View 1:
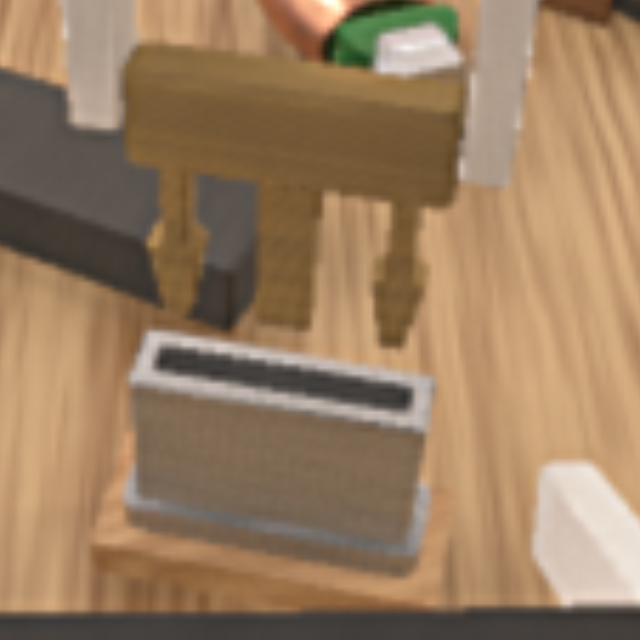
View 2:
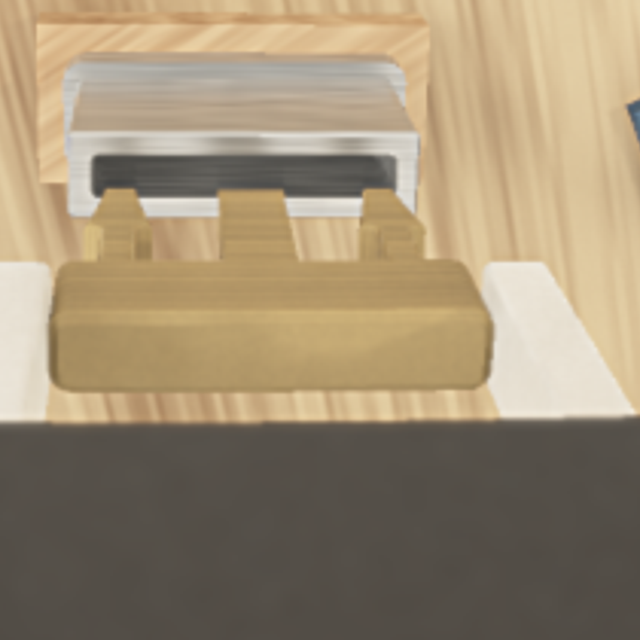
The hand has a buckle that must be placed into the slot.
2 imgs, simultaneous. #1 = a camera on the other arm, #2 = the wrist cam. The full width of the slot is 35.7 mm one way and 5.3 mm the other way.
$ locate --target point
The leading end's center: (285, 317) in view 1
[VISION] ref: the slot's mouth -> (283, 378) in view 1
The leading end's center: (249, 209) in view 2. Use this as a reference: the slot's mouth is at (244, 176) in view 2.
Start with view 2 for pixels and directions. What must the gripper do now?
It's lined up and straight, so push it straight in.
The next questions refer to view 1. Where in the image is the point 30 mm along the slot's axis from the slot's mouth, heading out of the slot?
(290, 213)
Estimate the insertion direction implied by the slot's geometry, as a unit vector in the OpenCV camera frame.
[0.04, 0.66, 0.75]
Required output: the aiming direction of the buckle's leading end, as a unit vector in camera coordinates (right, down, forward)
[0.04, 0.66, 0.75]
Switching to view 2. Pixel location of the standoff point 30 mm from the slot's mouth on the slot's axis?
(259, 269)
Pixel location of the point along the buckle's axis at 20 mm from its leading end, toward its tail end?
(260, 276)
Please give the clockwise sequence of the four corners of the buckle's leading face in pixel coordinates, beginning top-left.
(104, 188), (394, 188), (392, 230), (104, 230)
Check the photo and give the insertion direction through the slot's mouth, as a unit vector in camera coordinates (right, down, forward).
[-0.01, -0.31, 0.95]
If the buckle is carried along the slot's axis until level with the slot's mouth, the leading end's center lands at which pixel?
(244, 176)
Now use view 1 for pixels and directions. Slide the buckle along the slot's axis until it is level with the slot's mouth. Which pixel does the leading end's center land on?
(283, 378)
